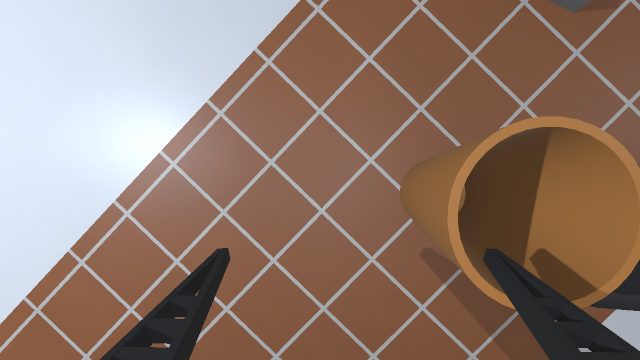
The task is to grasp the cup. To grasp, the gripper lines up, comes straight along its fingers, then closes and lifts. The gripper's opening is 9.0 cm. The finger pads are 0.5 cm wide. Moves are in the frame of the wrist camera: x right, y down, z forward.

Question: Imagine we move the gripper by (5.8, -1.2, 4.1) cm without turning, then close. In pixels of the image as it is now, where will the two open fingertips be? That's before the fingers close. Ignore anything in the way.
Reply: (370, 208) and (552, 207)

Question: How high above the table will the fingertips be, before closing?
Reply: 5.6 cm

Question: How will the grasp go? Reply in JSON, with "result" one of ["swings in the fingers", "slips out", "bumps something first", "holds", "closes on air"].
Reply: {"result": "holds"}

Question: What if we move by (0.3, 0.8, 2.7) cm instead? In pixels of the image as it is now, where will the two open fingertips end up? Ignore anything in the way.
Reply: (255, 256) and (454, 256)

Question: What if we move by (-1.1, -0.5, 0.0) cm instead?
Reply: (199, 239) and (454, 239)

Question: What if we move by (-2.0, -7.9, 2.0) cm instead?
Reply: (197, 58) and (408, 55)

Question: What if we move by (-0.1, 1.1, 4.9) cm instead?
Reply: (257, 250) and (426, 250)

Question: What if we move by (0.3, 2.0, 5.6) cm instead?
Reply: (267, 263) and (429, 264)

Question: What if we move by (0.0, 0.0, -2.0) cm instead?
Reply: (206, 272) and (527, 273)

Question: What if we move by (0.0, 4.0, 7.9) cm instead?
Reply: (269, 282) and (410, 283)
